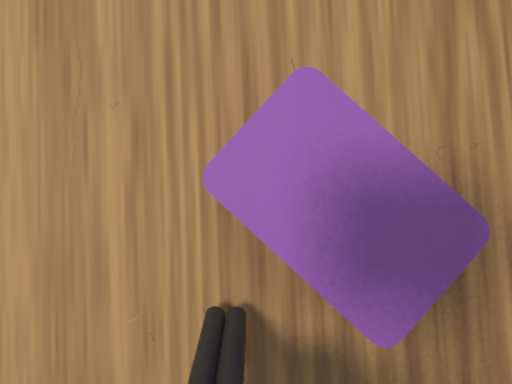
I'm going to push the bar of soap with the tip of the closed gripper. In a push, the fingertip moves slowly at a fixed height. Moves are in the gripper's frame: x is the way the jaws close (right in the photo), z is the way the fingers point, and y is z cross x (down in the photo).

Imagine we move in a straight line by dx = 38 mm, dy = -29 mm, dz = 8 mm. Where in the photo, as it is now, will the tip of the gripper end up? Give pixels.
(333, 237)

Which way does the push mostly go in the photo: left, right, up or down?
right

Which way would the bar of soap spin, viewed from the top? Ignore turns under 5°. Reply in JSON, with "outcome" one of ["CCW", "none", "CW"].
{"outcome": "CCW"}

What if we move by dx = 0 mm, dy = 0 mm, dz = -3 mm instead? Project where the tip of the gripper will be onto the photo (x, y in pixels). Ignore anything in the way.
(225, 327)

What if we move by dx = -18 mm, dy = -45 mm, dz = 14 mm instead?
(179, 188)
